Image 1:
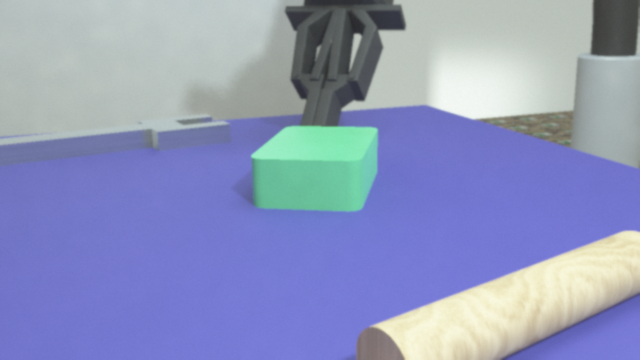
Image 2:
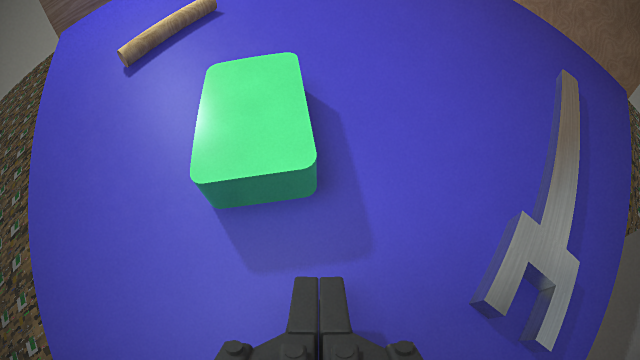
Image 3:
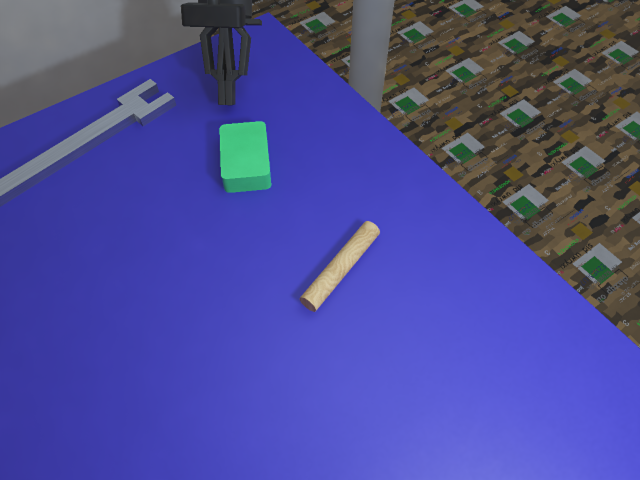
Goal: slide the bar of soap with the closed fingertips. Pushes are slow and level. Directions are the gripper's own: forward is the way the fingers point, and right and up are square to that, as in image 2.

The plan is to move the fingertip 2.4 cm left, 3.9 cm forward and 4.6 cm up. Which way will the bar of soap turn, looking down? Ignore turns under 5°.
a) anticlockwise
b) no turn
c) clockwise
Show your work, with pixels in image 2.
The push goes from (318, 303) to (270, 172).
In image 2, it goes mostly up.
The center of mass is at (254, 120). Projected to the push's height, it's at (255, 125).
The push's line passes through the center of mass.
Pushing up, through the center of mass, slides it with almost no turn.
Answer: b

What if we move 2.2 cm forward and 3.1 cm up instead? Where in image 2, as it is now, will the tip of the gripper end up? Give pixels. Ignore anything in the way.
(319, 212)
